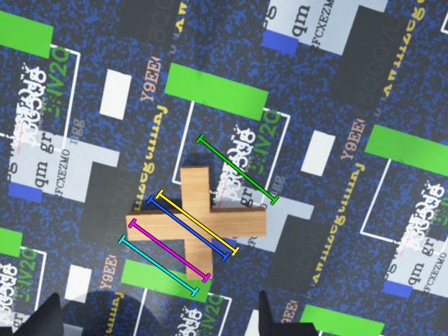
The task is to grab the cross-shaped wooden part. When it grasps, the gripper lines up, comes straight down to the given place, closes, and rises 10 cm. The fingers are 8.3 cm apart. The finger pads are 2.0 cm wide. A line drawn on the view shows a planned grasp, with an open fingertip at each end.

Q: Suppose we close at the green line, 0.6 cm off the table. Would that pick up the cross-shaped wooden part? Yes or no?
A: No
